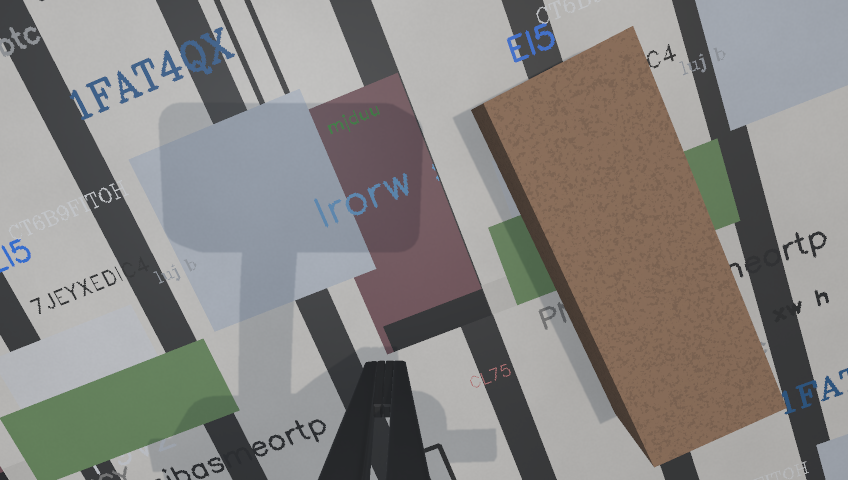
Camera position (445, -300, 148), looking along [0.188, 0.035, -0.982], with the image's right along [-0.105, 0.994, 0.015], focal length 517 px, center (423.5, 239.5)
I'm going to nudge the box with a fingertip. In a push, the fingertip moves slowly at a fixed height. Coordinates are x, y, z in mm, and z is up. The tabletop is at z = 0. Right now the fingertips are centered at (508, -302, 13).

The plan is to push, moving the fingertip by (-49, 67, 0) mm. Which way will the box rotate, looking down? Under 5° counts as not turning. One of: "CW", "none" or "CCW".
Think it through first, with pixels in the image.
The push goes from (385, 365) to (654, 217).
In the image, it goes mostly right.
The center of mass is at (622, 253).
The push's line passes above the center of mass.
Pushing right, above the center of mass, turns it clockwise.
Answer: CW
